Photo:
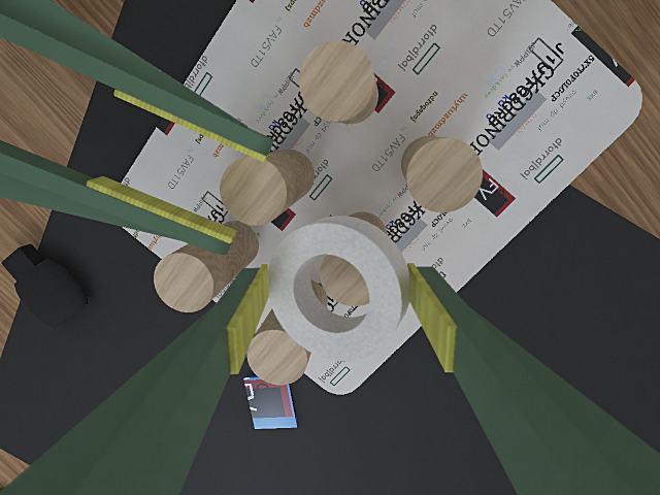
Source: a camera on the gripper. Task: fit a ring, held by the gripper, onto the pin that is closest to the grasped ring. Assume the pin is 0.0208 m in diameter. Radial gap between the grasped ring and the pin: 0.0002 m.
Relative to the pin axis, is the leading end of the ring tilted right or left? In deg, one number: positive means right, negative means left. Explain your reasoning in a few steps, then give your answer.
Leading end at (344, 281)
10 mm back along its center line: (330, 293)
If it were straight, that would be at (341, 295)
The difference has a component of 10.4 px left
At about 3.91 px/mm, that's 10.4 / 3.91 = 2.7 mm
Its tail end leans asin(2.7 / 10) = 16° that way, so its leading end points right
Final answer: +16
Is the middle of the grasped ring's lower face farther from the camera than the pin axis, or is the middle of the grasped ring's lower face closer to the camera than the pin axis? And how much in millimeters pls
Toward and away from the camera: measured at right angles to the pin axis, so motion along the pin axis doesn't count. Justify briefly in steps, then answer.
Leading end at (344, 281), pin at (353, 275)
Gap along the axis ≈ 12.8 mm
Pushed straight on, it lands at (348, 267)
Its miss has a component of 6.8 px closer to the camera
Scale that way ≈ 3.07 px/mm
Offset = 6.8 / 3.07 = 2.2 mm
Final answer: 2.2 mm closer
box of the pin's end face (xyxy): [319, 242, 386, 306]
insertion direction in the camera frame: [0.13, -0.27, 0.95]
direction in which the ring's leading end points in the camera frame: [0.40, -0.24, 0.89]
